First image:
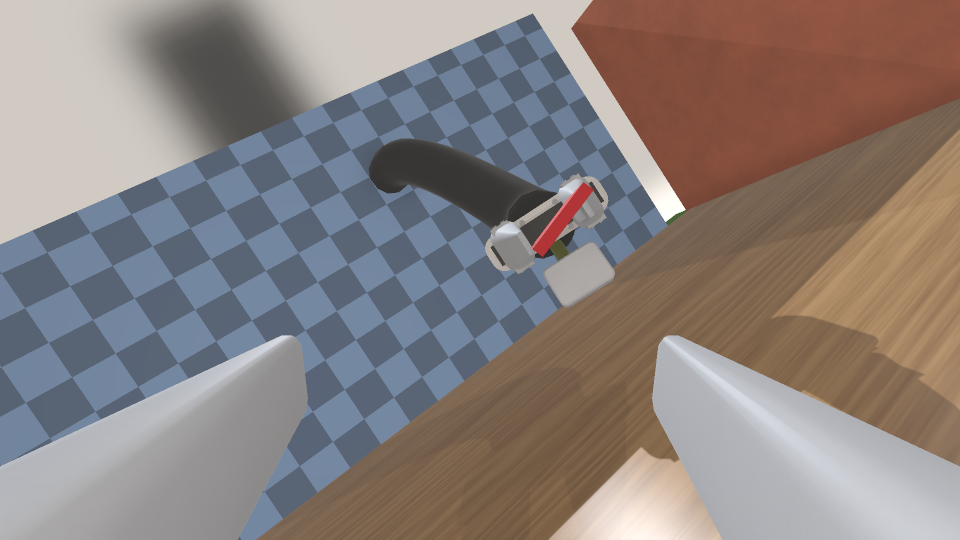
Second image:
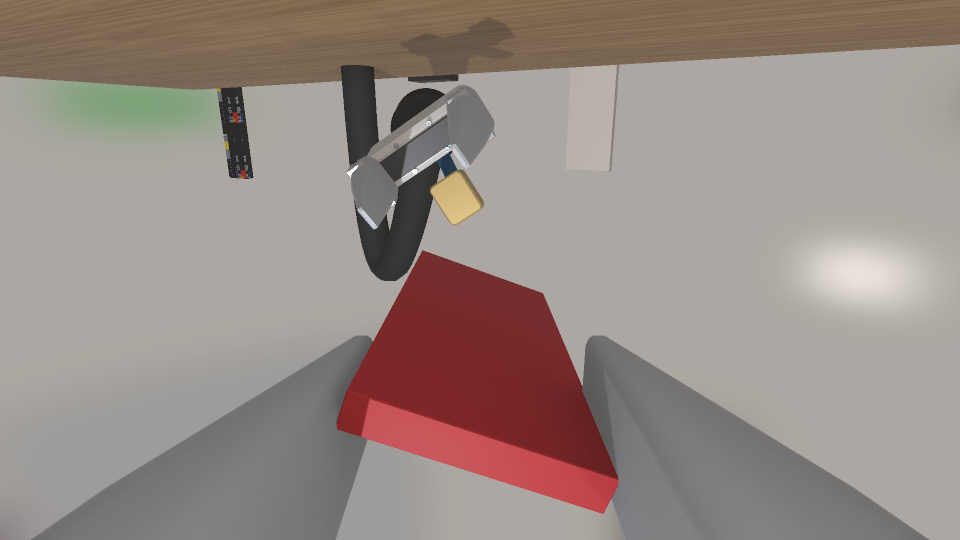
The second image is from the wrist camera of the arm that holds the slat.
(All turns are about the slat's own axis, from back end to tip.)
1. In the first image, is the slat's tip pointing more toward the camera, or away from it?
Toward

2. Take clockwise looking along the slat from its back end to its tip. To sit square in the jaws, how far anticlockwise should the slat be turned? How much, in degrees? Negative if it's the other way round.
20

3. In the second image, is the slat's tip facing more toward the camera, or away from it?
Away

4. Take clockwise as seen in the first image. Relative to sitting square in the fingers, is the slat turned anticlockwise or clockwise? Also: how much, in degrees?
Anticlockwise, 20 degrees
